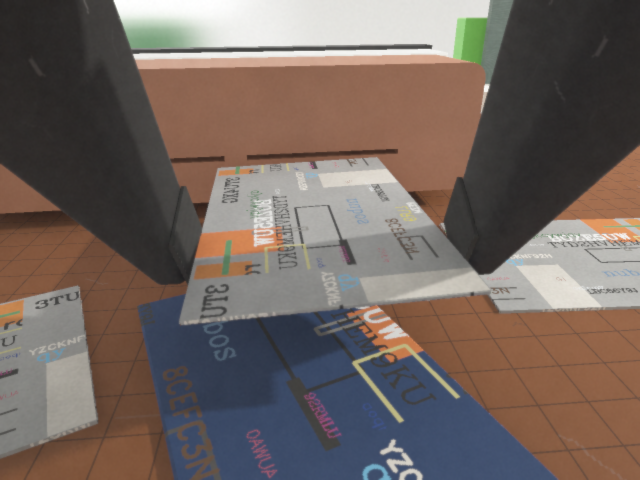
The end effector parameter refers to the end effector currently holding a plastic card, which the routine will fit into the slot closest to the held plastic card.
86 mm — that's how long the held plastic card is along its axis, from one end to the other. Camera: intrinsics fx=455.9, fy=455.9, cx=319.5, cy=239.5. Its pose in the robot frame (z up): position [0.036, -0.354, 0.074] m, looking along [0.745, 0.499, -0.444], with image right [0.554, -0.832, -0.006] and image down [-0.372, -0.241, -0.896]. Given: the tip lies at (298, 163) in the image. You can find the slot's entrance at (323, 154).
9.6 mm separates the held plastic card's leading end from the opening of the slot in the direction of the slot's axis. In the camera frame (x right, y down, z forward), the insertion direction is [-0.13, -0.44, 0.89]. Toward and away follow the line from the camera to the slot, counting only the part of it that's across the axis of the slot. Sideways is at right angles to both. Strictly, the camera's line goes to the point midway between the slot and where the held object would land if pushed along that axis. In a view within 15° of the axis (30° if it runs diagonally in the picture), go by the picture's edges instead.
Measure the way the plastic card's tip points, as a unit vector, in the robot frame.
[0.76, 0.65, 0.00]
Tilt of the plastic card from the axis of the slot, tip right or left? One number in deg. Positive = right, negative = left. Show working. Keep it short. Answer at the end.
Tip at (298, 163)
50 mm back along its center line: (316, 222)
If it were straight, that would be at (318, 223)
The difference has a component of 1.4 px left
At about 4.14 px/mm, that's 1.4 / 4.14 = 0.3 mm
Its back end leans asin(0.3 / 50) = 0° that way
Answer: 0
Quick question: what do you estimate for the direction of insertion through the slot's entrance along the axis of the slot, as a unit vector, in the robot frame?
[0.75, 0.66, 0.00]
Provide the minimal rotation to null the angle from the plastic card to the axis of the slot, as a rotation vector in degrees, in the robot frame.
[0, 0, 1]
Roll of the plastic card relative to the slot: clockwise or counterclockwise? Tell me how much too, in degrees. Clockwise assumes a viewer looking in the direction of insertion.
counterclockwise, 1 degree
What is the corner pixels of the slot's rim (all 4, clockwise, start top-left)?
(247, 155), (396, 148), (396, 153), (248, 160)
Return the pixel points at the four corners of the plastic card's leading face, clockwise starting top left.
(222, 167), (372, 157), (372, 159), (222, 170)
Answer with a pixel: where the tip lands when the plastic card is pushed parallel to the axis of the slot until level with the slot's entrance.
(296, 155)
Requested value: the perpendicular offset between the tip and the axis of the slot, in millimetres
9.9 mm
